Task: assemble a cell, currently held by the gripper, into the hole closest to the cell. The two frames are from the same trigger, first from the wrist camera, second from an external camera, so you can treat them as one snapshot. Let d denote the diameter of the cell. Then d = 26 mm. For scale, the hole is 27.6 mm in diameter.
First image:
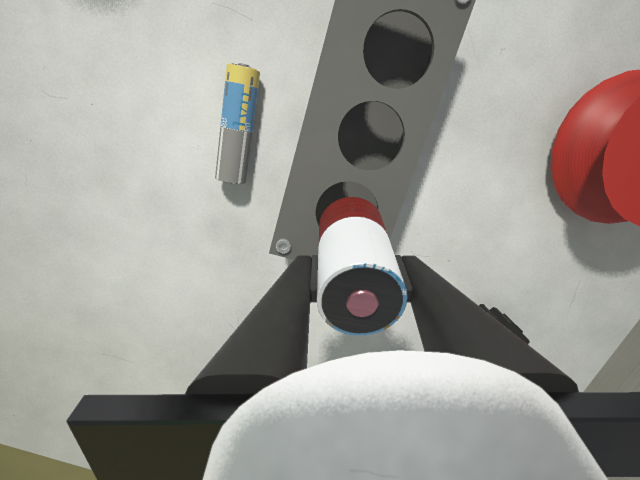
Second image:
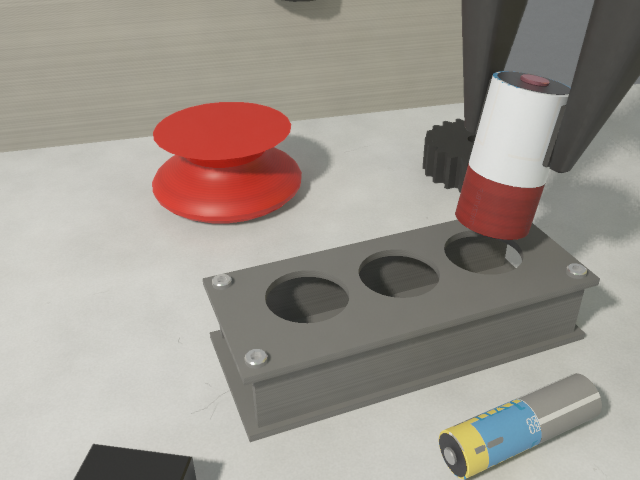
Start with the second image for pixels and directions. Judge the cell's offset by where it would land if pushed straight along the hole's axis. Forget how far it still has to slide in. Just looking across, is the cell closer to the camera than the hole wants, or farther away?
farther away
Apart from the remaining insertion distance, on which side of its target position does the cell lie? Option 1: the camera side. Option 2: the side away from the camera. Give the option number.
2
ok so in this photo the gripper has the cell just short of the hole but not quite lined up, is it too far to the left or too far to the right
too far to the right
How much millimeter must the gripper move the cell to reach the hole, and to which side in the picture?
1 mm to the left
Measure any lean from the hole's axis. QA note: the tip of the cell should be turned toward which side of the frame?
Right
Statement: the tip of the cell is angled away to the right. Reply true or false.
false
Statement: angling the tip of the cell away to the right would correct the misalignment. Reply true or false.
true
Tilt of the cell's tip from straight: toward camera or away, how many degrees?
Toward, 8°
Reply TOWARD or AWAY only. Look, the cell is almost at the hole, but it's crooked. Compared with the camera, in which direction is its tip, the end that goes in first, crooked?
TOWARD
